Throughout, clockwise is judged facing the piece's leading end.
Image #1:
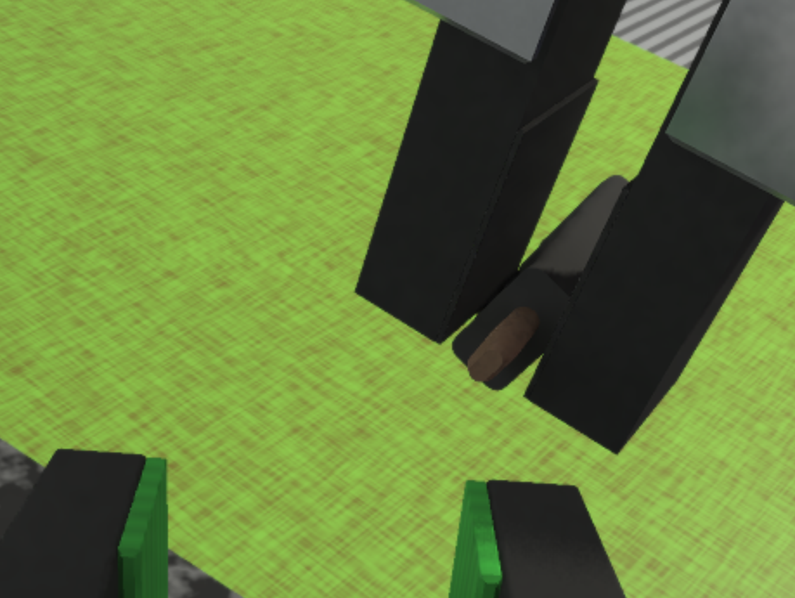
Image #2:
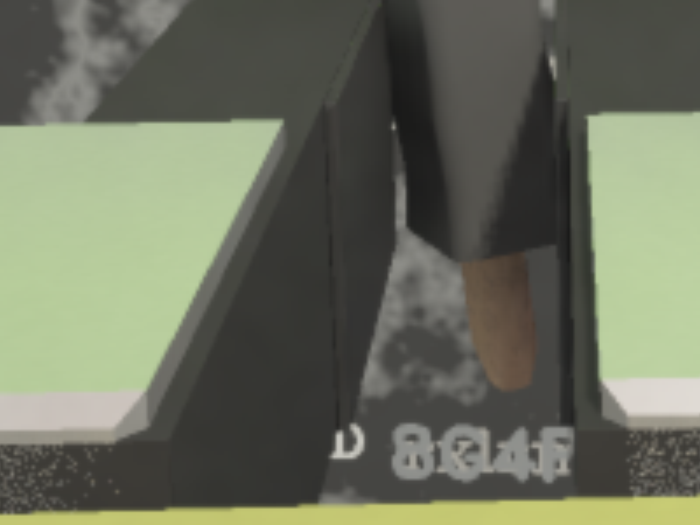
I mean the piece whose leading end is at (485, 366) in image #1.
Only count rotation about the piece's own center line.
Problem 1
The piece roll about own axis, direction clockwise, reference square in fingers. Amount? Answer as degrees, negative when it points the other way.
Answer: 19
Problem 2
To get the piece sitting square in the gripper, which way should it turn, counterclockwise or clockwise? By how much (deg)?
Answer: counterclockwise, 19 degrees
